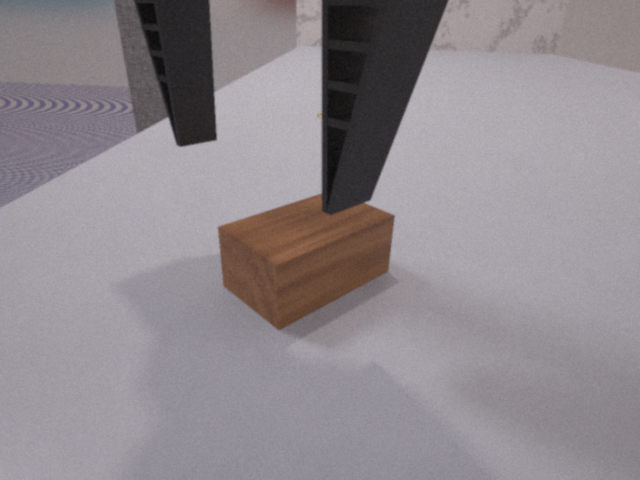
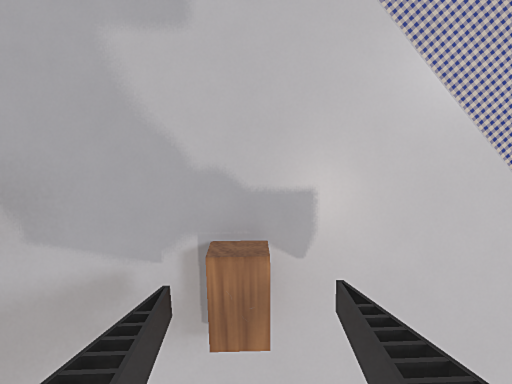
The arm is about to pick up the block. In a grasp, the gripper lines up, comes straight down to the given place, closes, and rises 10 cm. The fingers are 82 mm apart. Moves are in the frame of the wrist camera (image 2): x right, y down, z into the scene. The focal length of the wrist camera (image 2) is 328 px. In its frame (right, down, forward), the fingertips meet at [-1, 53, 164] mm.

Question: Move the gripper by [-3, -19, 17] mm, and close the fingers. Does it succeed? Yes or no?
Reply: No

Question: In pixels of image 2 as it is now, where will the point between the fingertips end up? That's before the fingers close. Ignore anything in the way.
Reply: [248, 253]

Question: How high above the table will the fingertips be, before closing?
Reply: 29 mm

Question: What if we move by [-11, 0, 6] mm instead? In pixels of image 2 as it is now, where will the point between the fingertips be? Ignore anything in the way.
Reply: [232, 294]

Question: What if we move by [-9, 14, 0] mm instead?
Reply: [234, 326]
